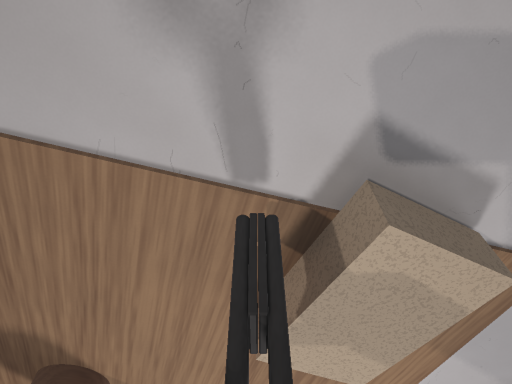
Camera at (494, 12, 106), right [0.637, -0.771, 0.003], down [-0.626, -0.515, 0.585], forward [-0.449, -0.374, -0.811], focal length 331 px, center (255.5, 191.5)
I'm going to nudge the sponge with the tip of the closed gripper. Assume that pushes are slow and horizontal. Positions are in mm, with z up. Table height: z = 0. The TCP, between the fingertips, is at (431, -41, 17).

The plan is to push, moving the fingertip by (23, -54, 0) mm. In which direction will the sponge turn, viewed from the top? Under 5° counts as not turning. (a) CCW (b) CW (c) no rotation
b
